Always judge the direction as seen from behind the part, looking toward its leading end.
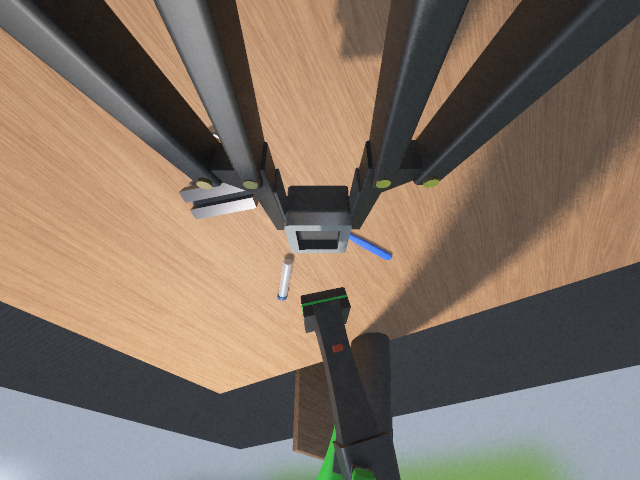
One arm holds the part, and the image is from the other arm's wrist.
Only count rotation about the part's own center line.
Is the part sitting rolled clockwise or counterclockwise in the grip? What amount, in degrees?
7.2 degrees clockwise
